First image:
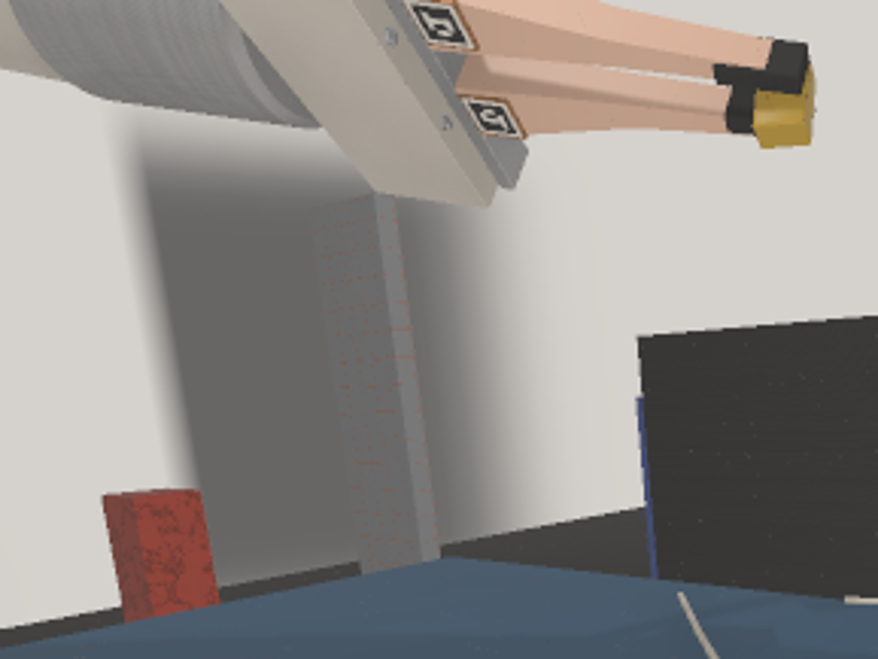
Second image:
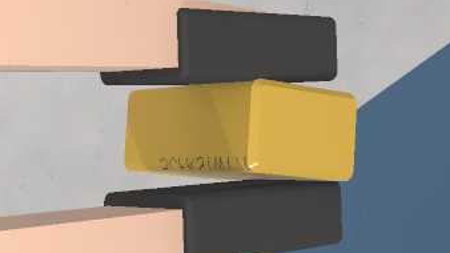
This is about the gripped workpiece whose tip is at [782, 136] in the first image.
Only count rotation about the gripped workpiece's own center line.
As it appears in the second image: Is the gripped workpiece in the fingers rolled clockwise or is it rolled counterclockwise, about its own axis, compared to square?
clockwise
